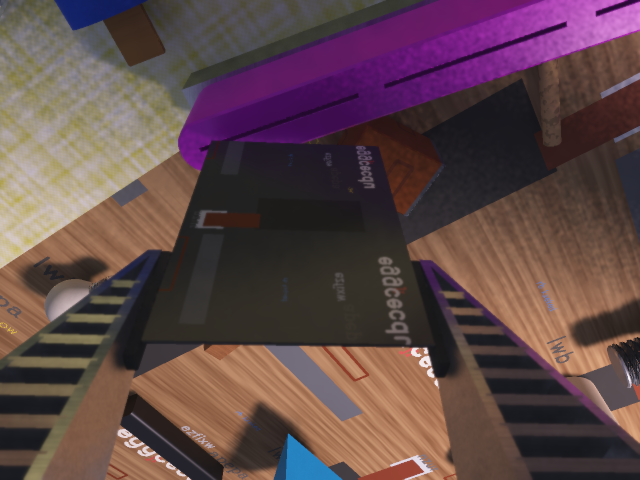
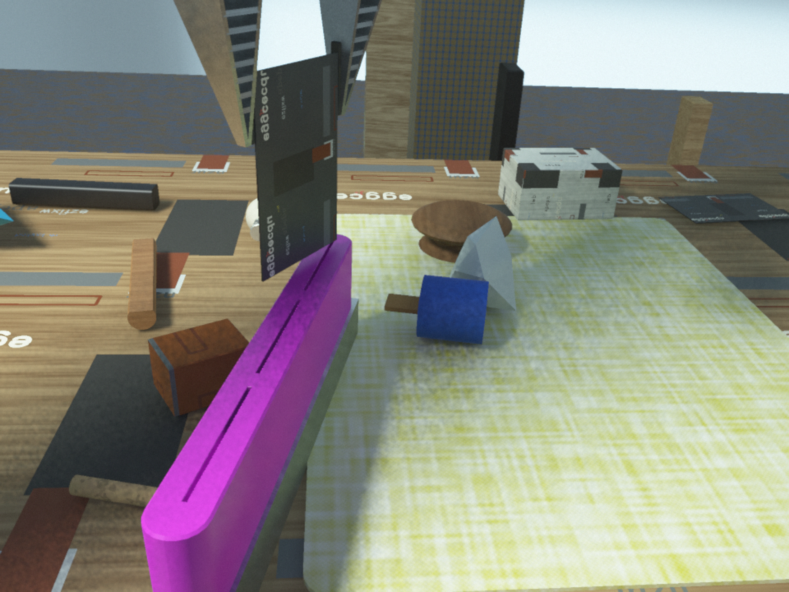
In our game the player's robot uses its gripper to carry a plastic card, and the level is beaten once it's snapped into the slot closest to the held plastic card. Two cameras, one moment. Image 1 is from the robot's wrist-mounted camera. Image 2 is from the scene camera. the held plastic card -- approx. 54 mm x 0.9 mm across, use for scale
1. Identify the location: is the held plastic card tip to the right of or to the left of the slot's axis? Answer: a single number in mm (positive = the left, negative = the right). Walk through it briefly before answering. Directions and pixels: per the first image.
Tip at [295, 144], slot at [277, 123]
Gap along the axis ≈ 2.3 mm
Pushed straight in, it lands at [295, 141]
Its miss has a component of 19.7 px to the right
Scale that way ≈ 3.1 px/mm
Offset = 19.7 / 3.1 = 6.4 mm
=> -6.4
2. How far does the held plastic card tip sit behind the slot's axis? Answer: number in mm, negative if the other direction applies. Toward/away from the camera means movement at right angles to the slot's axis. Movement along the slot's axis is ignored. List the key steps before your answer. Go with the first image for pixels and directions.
The first image: tip at [295, 144], slot at [277, 123]
The second image: tip at [301, 259], slot at [320, 262]
Let g be the gap along the axis, d the offset away from the first image's camera, and s the offset to the right in the first image
s ≈ 6.4 mm
In the first image it looks 5.7 mm out along the axis: 0.39 g + 0.92 d - 0.05 s = 5.7
In the second image it looks 1.4 mm out along the axis: 0.9 g + 0.27 d - 0.34 s = 1.4
Solving: g = 2.3 mm, d = 5.6 mm
=> 5.6
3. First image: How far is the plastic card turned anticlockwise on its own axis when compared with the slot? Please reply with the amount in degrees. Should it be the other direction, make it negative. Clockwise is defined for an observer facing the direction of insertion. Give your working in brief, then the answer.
Across its tip, its midline runs from [215, 141] to [374, 147]
Matched to the slot, that would run from [223, 168] to [371, 118]
So it's rolled about 22° clockwise
=> -22
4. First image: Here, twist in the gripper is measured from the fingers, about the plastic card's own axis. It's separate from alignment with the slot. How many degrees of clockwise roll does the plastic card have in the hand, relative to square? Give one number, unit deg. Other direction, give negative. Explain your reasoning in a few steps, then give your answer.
Across its tip, its midline runs from [215, 141] to [374, 147]
Square in the fingers, that would run from [215, 140] to [373, 148]
So it's rolled about 1° anticlockwise
=> -1
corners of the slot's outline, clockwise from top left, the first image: [202, 147], [355, 94], [356, 98], [203, 151]
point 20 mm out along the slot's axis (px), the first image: [274, 151]
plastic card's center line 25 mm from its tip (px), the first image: [294, 182]
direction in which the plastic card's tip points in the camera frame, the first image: [-0.03, -0.59, 0.81]
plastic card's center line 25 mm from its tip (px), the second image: [300, 207]
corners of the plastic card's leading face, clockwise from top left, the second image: [263, 280], [333, 240], [335, 240], [265, 281]
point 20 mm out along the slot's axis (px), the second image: [320, 221]
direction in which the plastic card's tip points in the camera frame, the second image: [-0.05, 0.87, 0.48]
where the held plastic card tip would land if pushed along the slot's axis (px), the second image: [301, 264]
